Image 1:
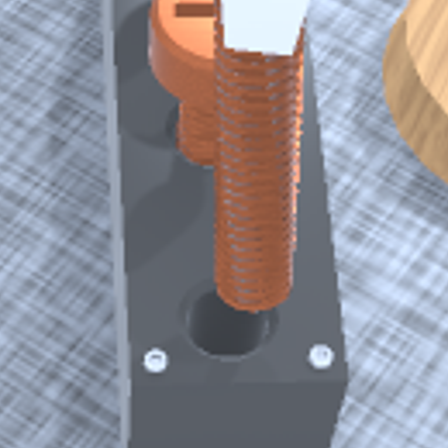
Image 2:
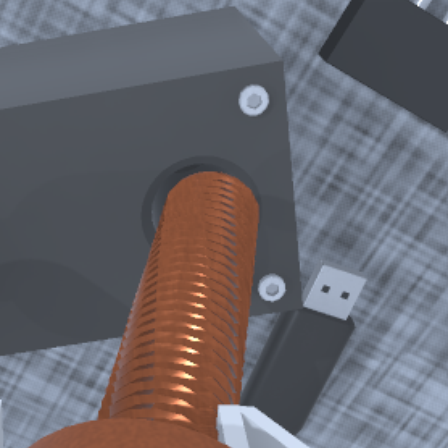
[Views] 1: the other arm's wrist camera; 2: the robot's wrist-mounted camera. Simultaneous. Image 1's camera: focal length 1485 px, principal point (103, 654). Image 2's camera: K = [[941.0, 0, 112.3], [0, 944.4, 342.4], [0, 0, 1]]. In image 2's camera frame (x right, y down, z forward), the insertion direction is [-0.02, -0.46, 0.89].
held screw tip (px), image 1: (253, 286)
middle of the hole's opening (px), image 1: (227, 317)
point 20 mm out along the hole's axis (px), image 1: (236, 257)
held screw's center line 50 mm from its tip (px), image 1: (258, 69)
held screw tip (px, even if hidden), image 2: (211, 214)
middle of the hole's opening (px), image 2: (201, 215)
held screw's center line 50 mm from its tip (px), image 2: (173, 393)
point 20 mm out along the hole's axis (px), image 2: (214, 258)
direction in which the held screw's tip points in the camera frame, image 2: [0.18, -0.54, 0.82]
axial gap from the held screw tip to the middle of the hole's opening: 11.7 mm
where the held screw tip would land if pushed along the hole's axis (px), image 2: (203, 191)
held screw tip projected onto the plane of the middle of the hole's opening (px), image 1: (248, 320)

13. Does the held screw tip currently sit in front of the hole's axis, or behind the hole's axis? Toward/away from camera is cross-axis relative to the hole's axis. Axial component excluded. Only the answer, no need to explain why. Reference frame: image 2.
in front

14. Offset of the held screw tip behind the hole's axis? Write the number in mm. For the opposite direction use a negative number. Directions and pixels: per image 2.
-4.1

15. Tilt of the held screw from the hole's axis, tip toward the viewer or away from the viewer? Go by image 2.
toward

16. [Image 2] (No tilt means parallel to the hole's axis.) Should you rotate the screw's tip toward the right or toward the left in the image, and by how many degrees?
Toward the left, 12.4°

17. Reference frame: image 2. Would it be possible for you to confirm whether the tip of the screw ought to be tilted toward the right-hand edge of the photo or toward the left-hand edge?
It ought to be tilted toward the left-hand edge.

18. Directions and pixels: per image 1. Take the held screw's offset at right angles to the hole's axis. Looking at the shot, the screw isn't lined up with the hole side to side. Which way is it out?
Right

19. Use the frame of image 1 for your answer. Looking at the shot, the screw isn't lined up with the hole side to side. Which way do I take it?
Left
